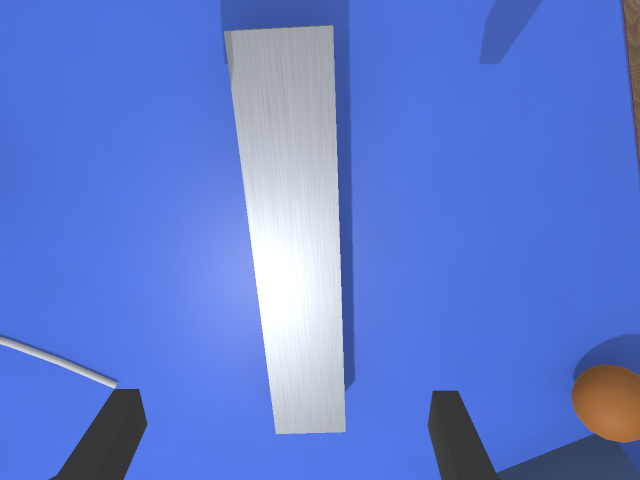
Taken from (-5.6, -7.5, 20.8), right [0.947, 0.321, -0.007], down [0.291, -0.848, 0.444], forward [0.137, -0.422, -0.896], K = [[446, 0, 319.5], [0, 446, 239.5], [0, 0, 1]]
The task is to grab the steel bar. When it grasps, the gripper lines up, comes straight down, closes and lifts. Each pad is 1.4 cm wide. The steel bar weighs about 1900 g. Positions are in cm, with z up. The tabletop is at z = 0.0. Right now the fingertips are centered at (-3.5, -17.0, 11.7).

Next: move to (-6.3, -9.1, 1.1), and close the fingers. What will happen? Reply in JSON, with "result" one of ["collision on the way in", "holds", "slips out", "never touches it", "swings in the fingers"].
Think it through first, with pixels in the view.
Open fingertips: (197, 55) and (393, 55)
Their height above the table: 1.1 cm
Way in: clear.
The fingers overlap it by 1.7 cm from their tips.
Width at the pads: 4.0 cm
Once gripped, the pads press on it head-on.
Weight: about 1900 g
Center of mass: (299, 260), 9.4 cm horizontally from the middle of where it's gripped
That's more twist than the pads can resist.
Answer: {"result": "swings in the fingers"}
